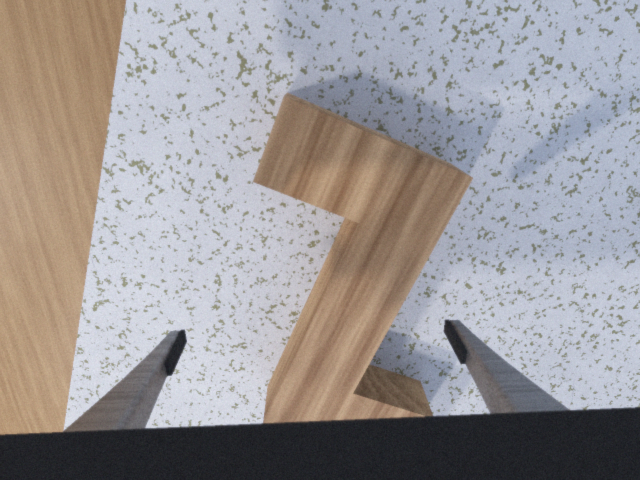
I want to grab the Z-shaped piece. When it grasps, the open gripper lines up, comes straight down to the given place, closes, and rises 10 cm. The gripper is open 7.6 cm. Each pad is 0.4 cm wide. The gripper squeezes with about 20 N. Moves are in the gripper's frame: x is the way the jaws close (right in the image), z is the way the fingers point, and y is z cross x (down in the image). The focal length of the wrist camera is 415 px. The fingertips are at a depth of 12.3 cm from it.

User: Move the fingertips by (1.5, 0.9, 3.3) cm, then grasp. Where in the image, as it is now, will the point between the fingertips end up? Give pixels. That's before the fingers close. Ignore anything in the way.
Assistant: (353, 297)

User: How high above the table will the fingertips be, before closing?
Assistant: 1.0 cm

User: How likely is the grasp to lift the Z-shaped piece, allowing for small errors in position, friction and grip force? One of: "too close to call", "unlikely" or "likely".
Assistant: likely
